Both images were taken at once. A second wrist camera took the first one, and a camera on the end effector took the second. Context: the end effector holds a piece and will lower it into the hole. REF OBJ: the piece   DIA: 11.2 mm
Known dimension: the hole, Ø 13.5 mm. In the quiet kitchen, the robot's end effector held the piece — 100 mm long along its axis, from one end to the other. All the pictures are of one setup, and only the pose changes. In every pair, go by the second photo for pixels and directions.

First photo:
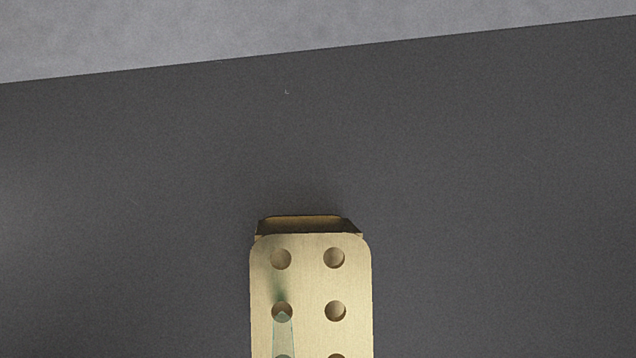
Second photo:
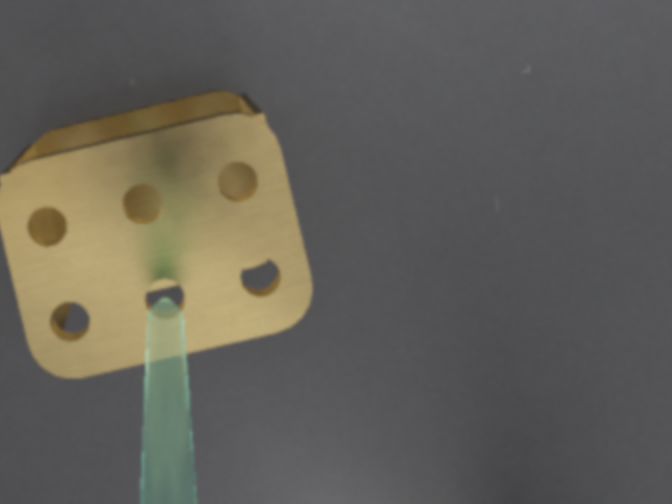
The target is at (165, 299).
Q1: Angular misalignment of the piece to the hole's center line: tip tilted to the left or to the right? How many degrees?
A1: 0°

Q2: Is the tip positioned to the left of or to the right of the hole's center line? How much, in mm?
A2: 0.0 mm
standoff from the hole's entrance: 1.5 mm

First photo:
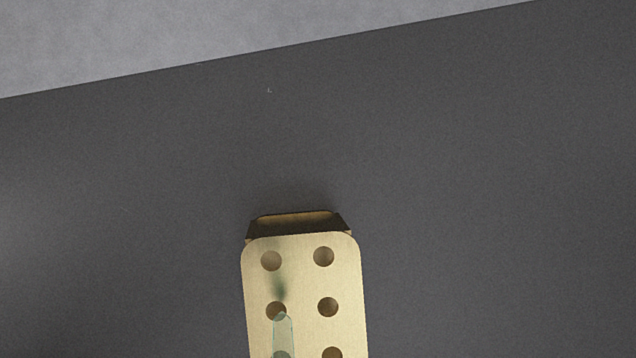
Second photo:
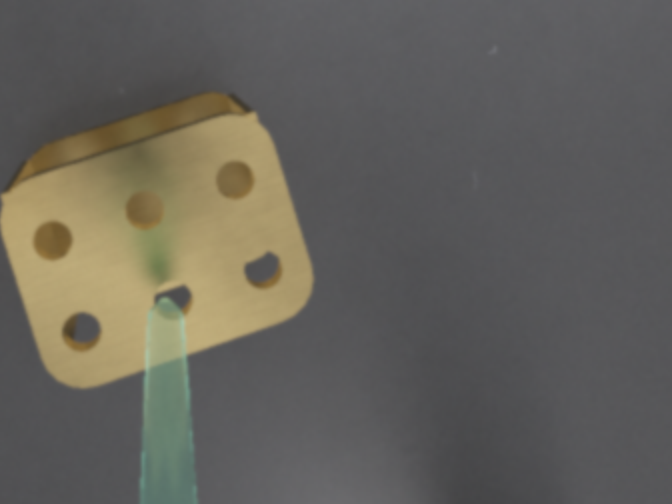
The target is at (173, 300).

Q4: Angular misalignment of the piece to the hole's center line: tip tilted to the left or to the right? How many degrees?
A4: right, 3°

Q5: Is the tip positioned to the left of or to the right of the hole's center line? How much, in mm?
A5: left, 2.8 mm
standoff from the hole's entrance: 6.1 mm

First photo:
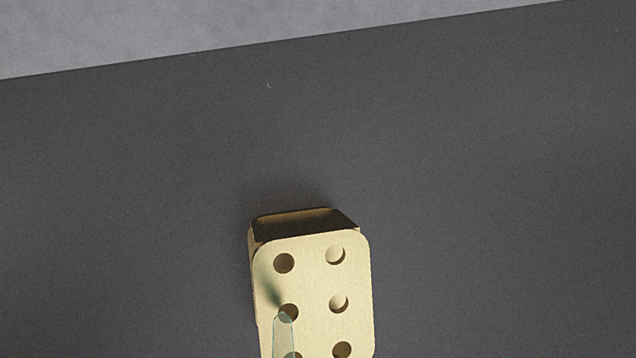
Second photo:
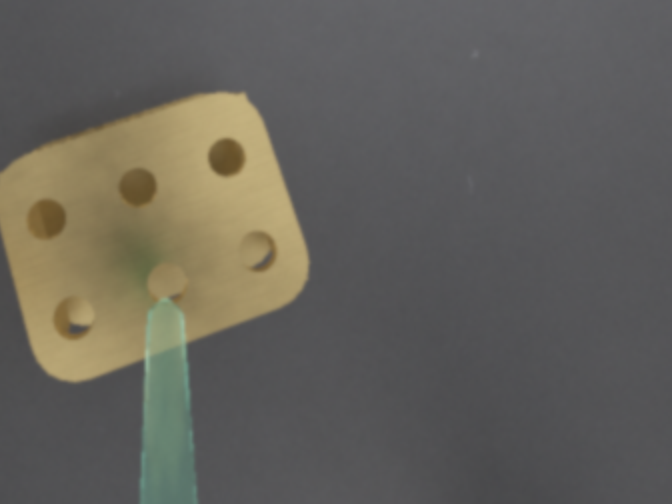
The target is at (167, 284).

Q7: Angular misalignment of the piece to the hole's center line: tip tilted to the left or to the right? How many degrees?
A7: right, 5°

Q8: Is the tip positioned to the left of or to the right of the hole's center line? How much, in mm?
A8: left, 1.8 mm
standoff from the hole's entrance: 2.3 mm

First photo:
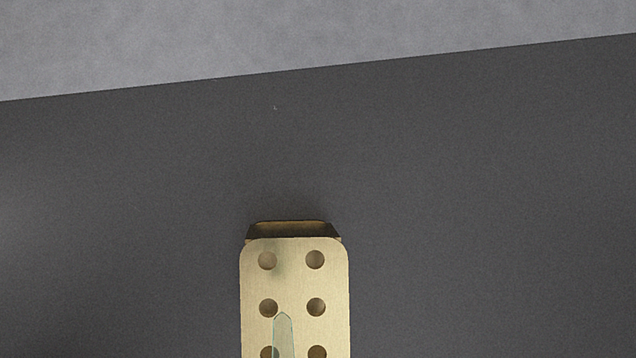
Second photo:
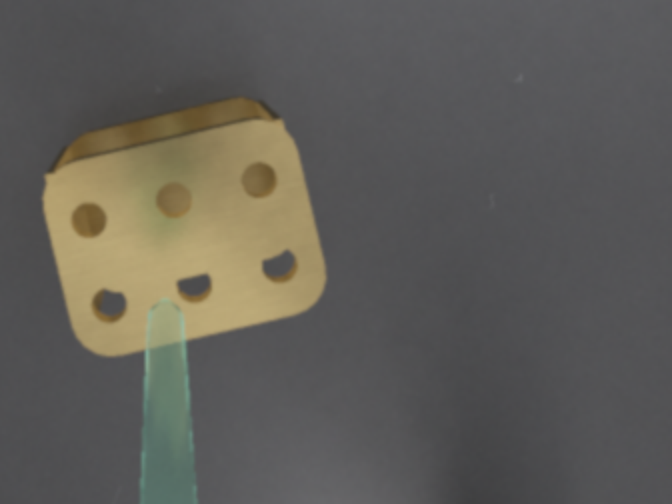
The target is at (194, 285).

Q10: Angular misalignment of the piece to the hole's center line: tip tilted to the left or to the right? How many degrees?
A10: 0°

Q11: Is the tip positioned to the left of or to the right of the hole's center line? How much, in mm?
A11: left, 10.6 mm
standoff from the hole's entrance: 23.4 mm

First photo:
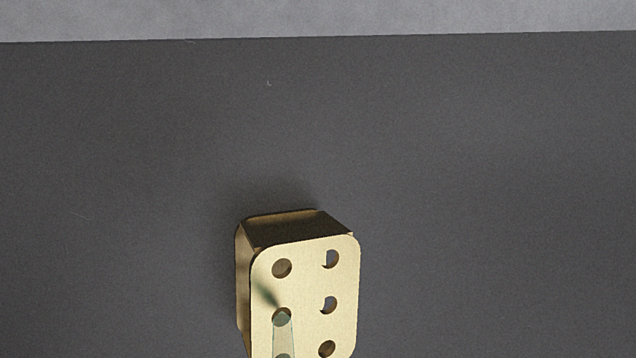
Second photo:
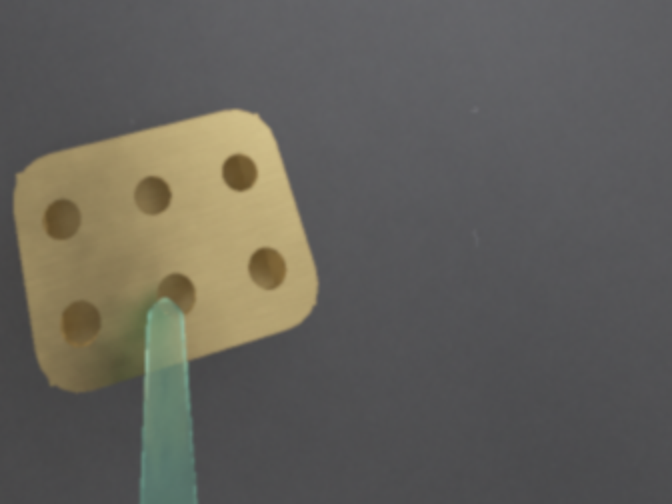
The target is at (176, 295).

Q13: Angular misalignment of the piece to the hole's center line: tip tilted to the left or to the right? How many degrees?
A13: right, 4°

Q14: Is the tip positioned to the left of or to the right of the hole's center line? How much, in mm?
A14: left, 4.0 mm
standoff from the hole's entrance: 2.3 mm
